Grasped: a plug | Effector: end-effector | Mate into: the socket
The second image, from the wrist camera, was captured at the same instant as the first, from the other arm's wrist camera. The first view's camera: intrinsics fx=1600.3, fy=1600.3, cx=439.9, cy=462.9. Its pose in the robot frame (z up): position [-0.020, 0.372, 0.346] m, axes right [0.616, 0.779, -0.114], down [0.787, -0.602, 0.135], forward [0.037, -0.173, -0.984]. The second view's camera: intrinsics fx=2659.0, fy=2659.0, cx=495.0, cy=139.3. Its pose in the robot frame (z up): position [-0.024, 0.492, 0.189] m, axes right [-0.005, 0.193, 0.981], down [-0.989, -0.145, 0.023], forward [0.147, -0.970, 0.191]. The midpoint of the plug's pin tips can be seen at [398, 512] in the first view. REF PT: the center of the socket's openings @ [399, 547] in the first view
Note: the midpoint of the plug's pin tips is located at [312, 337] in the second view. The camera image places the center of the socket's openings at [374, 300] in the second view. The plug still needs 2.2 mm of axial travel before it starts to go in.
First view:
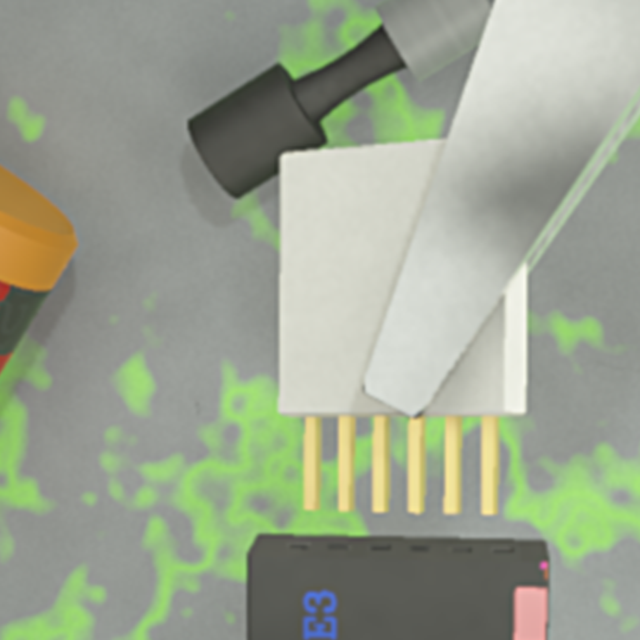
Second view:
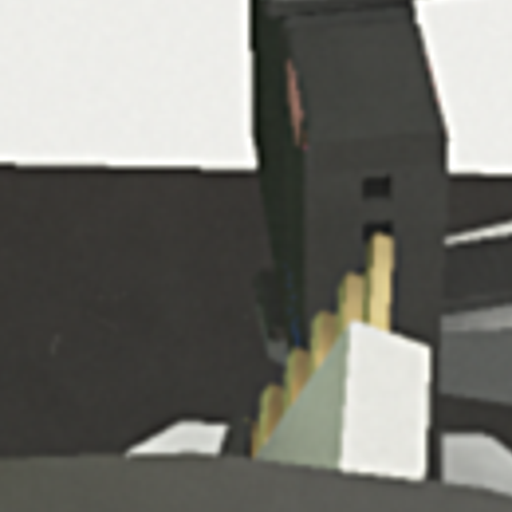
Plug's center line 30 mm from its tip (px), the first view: [402, 170]
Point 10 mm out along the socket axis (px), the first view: [401, 432]
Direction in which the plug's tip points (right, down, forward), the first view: [-0.01, 1.00, 0.00]
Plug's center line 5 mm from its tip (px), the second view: [307, 404]
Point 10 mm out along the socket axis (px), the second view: [402, 429]
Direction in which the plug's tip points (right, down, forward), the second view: [0.01, -0.68, 0.73]
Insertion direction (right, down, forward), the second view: [-0.18, -0.67, 0.72]
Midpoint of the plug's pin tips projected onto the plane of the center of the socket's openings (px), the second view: [307, 310]
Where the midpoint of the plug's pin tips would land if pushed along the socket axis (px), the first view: [398, 536]
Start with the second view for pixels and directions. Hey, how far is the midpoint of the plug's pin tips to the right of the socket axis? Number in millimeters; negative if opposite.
-3.9
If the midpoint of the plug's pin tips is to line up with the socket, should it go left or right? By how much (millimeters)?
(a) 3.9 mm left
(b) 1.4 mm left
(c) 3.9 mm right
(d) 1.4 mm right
c
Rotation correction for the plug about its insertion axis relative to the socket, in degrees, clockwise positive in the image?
-25
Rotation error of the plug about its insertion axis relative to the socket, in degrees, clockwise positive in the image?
+25
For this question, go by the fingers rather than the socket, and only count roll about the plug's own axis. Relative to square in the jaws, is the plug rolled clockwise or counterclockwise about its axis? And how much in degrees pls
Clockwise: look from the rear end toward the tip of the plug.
Clockwise, 25°
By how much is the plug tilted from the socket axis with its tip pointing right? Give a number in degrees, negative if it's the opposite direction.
11
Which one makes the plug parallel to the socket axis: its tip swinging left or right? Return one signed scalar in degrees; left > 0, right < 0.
11
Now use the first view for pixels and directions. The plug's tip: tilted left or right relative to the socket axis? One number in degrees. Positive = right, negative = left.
0
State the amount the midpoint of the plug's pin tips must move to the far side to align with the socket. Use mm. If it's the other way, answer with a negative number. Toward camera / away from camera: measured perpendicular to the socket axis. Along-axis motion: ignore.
-3.9
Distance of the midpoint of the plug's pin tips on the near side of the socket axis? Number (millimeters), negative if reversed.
-3.9
